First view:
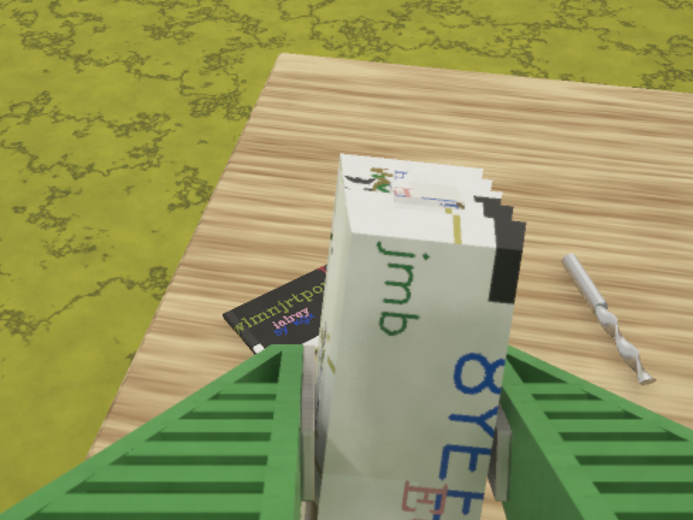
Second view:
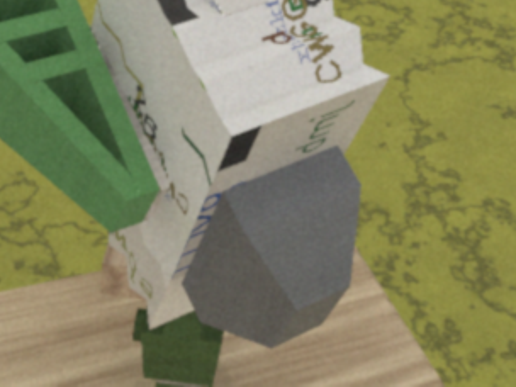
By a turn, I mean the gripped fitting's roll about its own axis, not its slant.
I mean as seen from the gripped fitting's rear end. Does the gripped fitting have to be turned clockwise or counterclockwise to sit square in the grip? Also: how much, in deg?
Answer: 6.2° counterclockwise

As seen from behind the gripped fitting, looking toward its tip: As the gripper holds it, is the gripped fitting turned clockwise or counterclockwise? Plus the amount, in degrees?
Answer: 6.2° clockwise

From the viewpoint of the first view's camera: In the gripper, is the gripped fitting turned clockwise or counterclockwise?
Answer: Clockwise
